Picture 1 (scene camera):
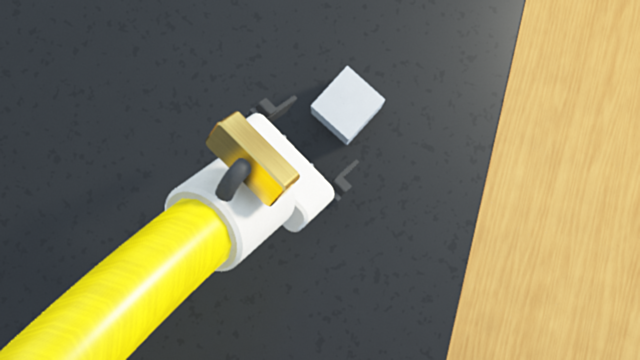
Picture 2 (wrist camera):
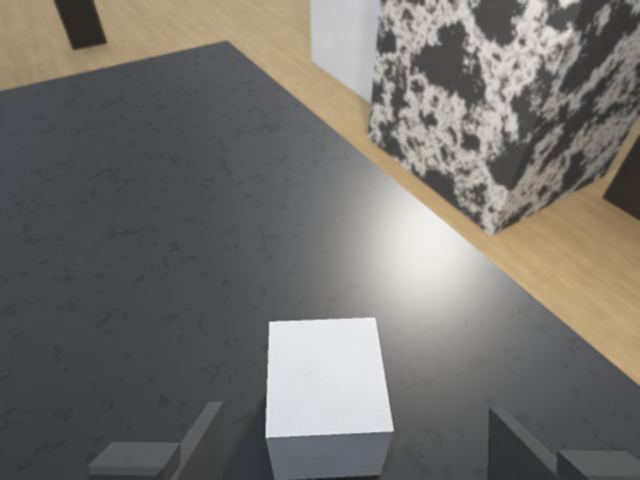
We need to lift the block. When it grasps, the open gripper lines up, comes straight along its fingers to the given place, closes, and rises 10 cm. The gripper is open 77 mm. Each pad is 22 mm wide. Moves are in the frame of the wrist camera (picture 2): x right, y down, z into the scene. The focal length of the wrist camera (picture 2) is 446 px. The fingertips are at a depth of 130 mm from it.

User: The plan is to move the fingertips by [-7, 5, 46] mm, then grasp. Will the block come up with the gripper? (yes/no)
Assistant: no

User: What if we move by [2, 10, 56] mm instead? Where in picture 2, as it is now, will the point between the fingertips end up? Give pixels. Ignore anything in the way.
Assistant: [348, 404]

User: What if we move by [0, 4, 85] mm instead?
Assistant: [341, 369]

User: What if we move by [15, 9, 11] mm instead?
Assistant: [400, 453]

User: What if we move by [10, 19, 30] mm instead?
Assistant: [376, 455]
